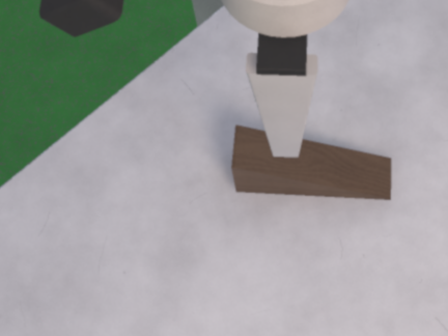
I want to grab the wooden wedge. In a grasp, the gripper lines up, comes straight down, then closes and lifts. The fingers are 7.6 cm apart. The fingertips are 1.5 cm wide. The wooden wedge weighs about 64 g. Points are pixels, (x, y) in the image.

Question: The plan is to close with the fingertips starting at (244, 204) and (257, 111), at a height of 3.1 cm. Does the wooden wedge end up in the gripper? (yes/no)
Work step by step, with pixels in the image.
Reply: Way in: clear.
The fingers overlap it by 1.7 cm from their tips.
Width at the pads: 3.4 cm
Once gripped, the pads press on it head-on.
Weight: about 64 g
Center of mass: (291, 166), 3.0 cm horizontally from the middle of where it's gripped
The pads can hold that.
Answer: yes
